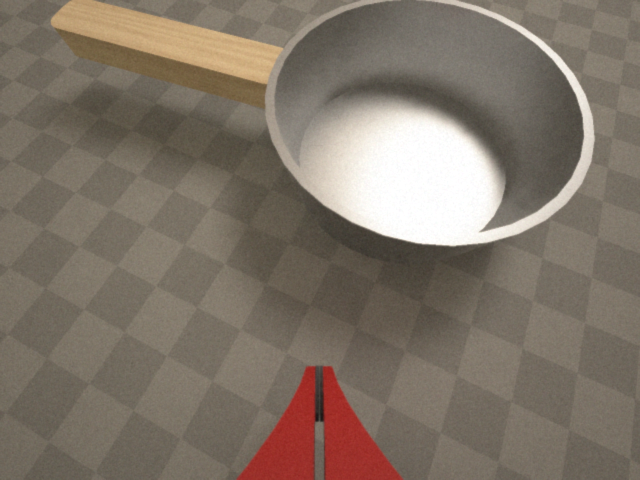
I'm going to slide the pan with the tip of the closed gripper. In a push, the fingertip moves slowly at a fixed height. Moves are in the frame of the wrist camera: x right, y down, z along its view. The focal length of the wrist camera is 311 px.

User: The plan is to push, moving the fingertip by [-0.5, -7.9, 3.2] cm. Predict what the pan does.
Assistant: It slides, and turns clockwise by about 20° (seen from above).
